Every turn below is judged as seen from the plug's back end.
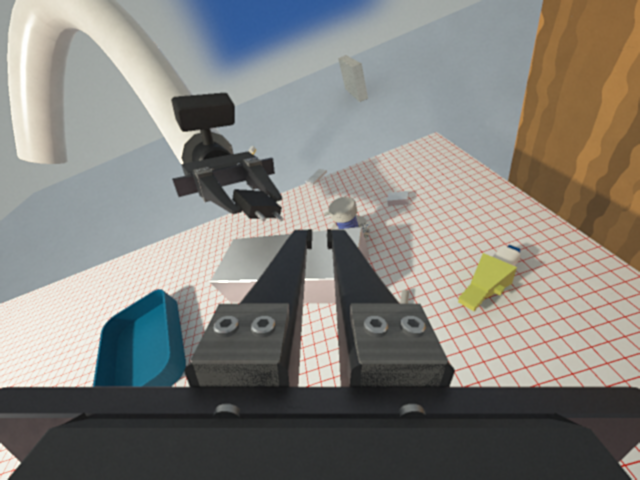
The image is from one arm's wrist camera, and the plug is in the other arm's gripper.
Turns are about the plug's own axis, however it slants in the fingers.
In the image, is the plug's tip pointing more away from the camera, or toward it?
toward
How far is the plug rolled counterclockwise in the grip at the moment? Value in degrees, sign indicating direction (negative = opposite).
19
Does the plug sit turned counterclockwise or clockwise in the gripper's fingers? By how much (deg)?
counterclockwise, 19°
